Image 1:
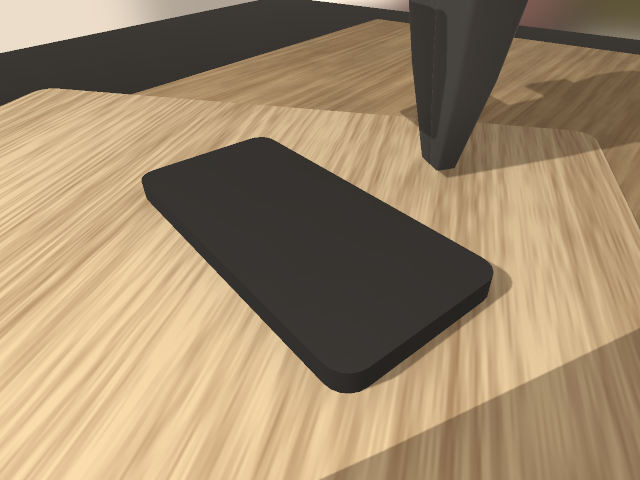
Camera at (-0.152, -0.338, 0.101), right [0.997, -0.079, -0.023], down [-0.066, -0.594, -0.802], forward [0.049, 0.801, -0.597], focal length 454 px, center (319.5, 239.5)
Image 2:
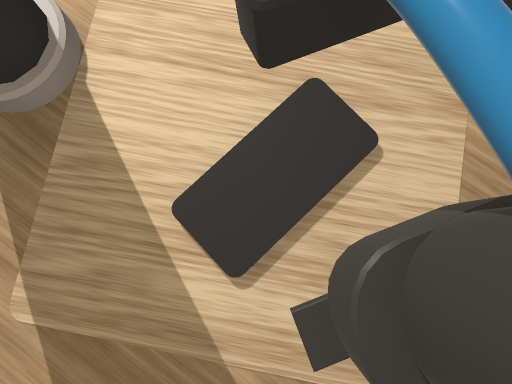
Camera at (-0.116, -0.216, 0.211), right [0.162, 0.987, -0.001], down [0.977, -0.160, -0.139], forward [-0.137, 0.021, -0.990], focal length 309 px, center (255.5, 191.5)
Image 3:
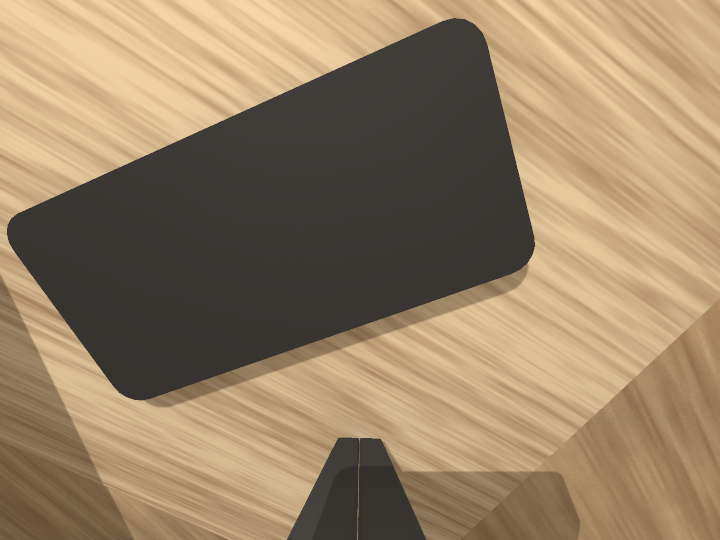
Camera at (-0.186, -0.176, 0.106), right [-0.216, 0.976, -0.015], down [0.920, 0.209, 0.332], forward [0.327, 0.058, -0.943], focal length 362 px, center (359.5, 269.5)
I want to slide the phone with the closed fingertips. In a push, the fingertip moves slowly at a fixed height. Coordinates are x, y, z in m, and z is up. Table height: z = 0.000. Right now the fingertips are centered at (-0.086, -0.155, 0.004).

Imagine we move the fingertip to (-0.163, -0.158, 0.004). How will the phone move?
It slides, and turns counterclockwise by about 20° (seen from above).

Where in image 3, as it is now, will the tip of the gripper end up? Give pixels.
(407, 239)
